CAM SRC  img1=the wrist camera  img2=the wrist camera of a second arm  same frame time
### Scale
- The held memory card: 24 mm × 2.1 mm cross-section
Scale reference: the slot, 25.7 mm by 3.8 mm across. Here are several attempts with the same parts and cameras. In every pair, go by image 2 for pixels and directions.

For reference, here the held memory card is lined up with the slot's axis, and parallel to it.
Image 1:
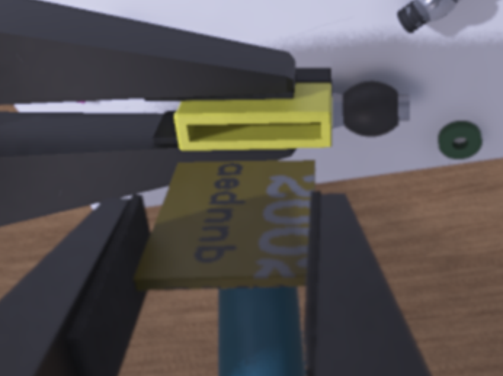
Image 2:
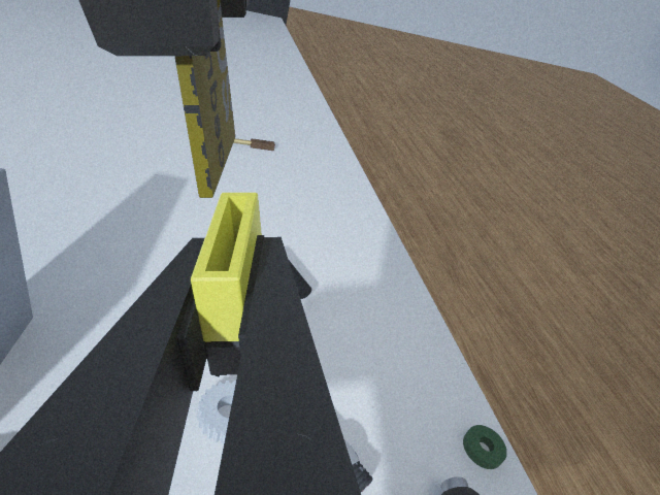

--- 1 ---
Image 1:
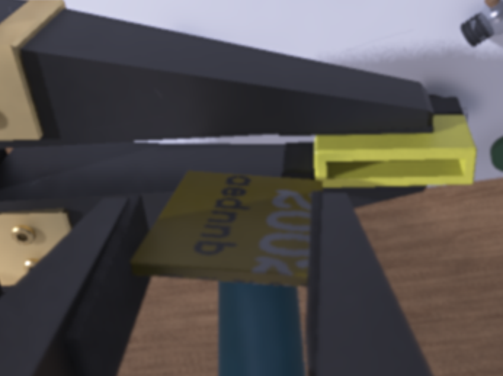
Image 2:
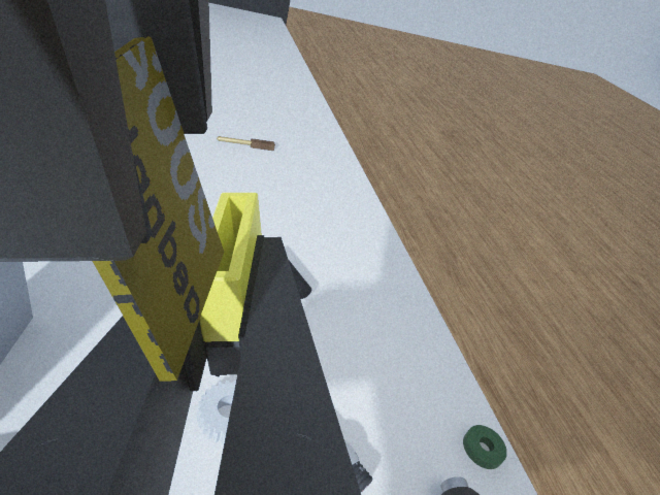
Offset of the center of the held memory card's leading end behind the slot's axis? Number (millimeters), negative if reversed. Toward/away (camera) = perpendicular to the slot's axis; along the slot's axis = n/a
-24.5
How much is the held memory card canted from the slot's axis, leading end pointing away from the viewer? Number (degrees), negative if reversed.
0.6
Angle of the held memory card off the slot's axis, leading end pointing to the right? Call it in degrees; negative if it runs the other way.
8.3
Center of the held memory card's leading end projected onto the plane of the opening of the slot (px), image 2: (200, 325)
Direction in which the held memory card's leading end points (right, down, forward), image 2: [0.13, 0.79, 0.60]

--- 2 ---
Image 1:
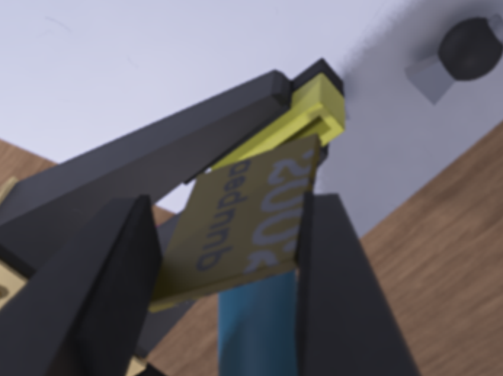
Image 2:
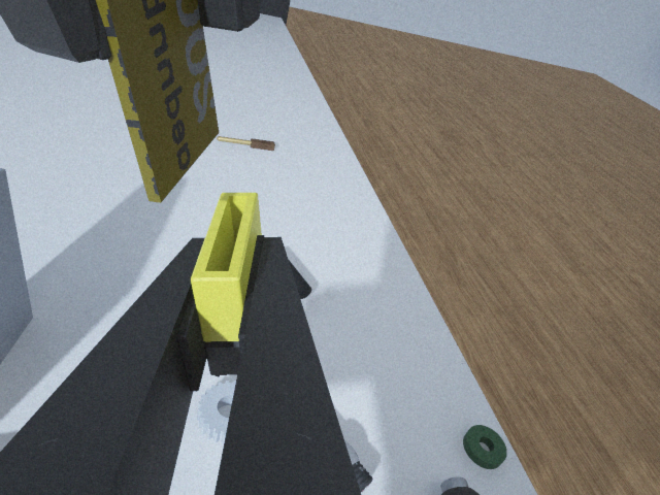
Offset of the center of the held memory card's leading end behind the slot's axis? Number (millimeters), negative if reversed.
4.3
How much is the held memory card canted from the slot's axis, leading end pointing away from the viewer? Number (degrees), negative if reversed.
6.1
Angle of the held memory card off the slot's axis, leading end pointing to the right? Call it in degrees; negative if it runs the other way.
1.2
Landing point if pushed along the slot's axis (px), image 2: (198, 221)
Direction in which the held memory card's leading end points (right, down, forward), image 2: [-0.01, 0.76, 0.65]

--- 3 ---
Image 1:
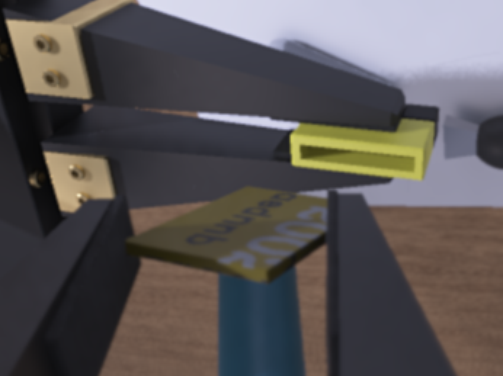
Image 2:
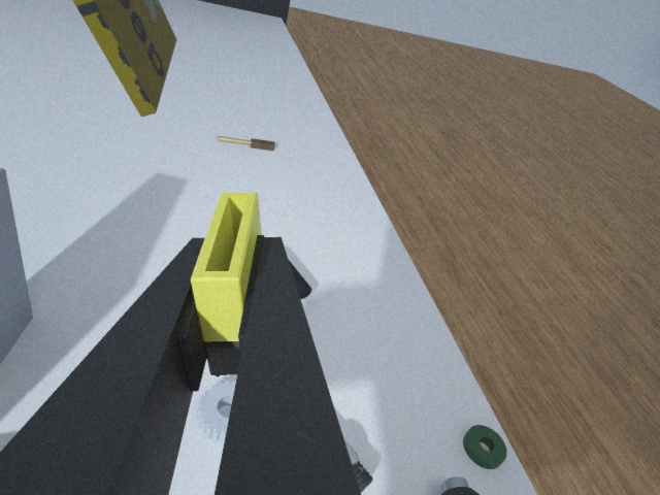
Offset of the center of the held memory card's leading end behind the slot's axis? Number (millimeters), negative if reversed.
-0.8
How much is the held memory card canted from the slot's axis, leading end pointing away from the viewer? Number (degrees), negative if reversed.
7.5
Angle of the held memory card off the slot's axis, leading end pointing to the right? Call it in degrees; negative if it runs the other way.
16.3
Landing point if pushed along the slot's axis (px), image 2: (192, 236)
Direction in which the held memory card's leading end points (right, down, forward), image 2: [0.23, 0.67, 0.70]
